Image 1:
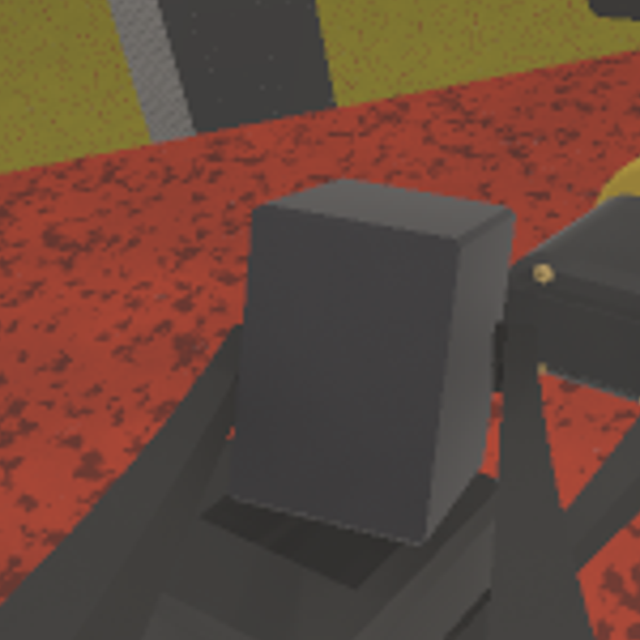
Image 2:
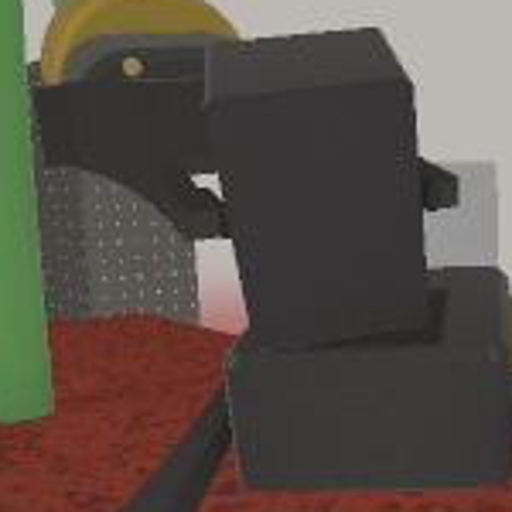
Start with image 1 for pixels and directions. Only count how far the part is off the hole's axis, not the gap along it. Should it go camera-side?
No.

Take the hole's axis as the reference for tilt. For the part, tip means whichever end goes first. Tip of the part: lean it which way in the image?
Right

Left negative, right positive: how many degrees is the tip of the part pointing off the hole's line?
-8°

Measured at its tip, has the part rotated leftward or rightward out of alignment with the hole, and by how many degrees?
Leftward, 8°

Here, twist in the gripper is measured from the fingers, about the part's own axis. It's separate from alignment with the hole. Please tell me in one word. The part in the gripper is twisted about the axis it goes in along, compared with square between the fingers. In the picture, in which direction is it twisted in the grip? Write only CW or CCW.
CW

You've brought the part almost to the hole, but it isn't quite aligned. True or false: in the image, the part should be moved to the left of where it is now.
True

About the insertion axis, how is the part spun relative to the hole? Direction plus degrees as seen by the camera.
CCW 15°

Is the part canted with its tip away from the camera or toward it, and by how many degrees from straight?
Tip toward the camera, 11°
